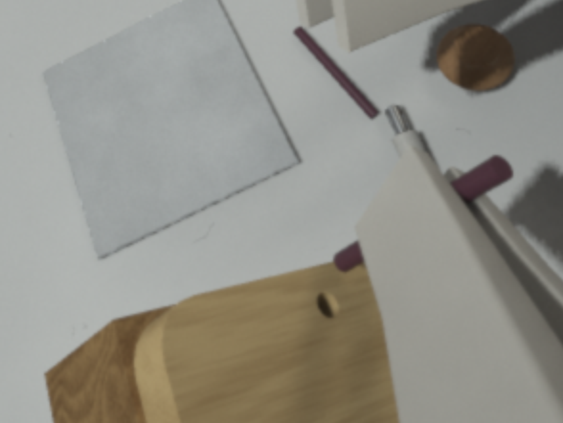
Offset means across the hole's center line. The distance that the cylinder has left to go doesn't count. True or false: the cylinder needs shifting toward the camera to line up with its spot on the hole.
True
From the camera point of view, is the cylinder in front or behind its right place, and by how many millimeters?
Behind, 5.5 mm
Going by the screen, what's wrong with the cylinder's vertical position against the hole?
It's high
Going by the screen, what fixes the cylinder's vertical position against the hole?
Bring it lower
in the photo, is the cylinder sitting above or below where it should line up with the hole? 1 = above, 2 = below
1
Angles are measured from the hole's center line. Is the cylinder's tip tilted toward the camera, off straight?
No.
